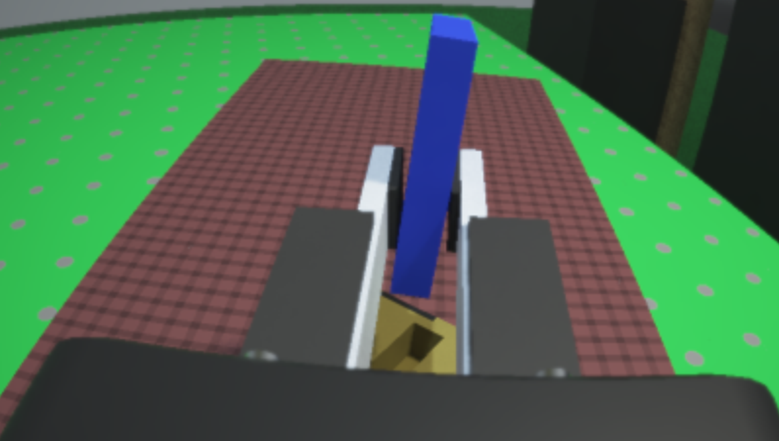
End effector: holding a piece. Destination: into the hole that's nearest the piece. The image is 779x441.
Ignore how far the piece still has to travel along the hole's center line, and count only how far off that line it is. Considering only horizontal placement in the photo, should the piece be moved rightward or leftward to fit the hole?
It should be moved leftward.
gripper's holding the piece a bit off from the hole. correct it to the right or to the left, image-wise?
to the left
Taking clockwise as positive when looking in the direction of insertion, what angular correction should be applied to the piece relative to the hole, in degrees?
31°
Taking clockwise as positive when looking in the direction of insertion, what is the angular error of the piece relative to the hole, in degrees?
-31°
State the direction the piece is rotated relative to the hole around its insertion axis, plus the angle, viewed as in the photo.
counterclockwise, 31°
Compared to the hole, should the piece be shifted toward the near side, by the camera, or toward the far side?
Toward the far side, 2 mm.
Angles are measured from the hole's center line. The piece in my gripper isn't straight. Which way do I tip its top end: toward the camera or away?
Toward the camera.
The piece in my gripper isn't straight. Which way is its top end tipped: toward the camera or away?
Away from the camera.
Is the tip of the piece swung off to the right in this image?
No.
